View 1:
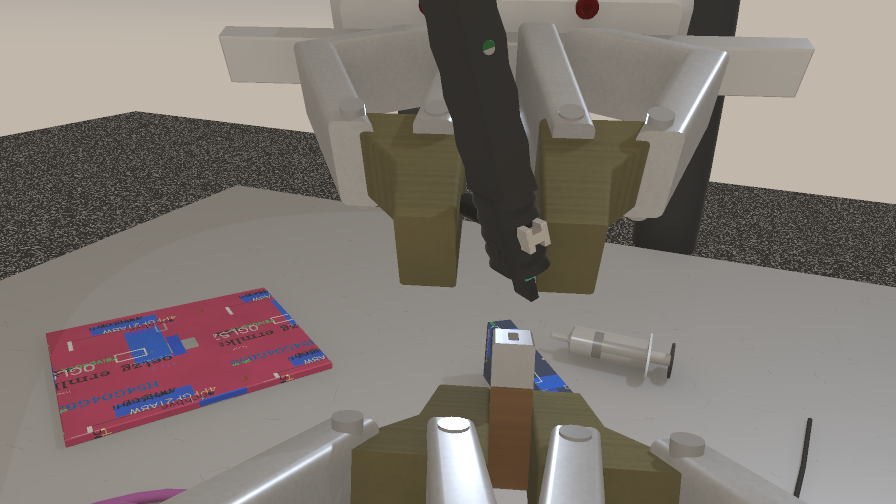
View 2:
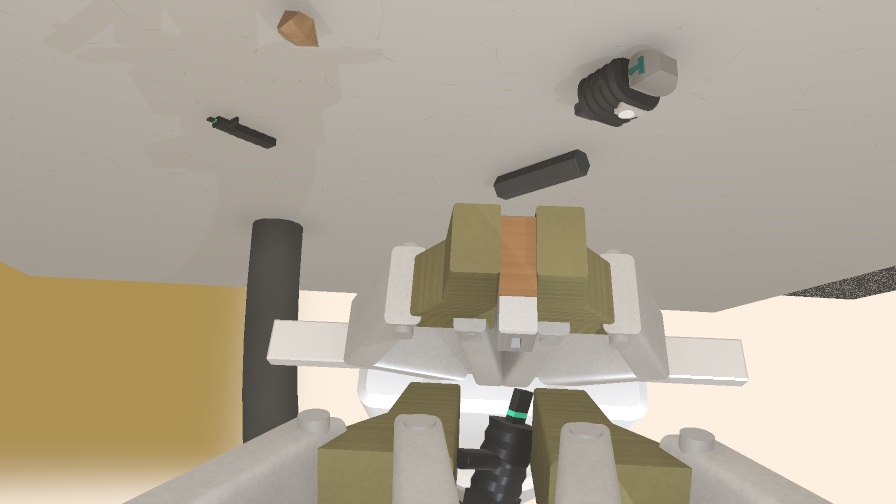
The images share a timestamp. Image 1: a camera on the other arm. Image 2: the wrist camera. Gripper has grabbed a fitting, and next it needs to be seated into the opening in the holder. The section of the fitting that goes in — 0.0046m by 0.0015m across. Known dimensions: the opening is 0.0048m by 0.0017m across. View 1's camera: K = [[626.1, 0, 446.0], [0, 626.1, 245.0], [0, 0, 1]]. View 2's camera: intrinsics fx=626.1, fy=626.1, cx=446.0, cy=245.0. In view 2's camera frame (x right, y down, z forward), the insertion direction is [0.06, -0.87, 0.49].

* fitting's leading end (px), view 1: (526, 295)
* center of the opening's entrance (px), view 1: (513, 336)
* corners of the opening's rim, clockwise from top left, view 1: (507, 332), (518, 332), (519, 340), (508, 340)
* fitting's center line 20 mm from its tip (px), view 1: (500, 182)
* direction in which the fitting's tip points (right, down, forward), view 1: [0.25, 0.86, 0.45]
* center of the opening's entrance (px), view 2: (516, 342)
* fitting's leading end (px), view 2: (524, 390)
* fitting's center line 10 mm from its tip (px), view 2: (508, 444)
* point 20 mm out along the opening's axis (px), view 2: (516, 455)
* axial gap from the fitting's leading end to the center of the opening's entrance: 7.8 mm
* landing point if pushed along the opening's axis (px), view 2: (524, 349)
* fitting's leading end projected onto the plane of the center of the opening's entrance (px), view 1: (524, 342)
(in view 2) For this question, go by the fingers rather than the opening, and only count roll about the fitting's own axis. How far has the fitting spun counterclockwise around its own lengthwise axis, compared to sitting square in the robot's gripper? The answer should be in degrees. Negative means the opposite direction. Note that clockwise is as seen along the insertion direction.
35
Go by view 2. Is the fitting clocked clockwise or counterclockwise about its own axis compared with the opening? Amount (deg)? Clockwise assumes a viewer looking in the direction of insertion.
32° counterclockwise
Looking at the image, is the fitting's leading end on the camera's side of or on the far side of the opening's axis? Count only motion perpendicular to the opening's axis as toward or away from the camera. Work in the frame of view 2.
far side
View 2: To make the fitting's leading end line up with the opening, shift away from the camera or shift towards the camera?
towards
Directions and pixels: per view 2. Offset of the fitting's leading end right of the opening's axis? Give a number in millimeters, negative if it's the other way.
1.4
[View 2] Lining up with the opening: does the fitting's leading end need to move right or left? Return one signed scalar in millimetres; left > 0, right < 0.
1.4
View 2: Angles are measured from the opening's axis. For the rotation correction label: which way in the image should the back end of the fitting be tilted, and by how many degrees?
Right, 16°
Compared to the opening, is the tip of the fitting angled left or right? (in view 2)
Right.
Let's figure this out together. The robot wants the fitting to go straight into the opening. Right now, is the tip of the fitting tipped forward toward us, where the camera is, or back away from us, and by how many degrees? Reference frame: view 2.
Forward toward us, 21 degrees.
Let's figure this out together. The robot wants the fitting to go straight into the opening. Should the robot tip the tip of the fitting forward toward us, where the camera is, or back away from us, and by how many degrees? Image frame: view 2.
Back away from us, 21 degrees.
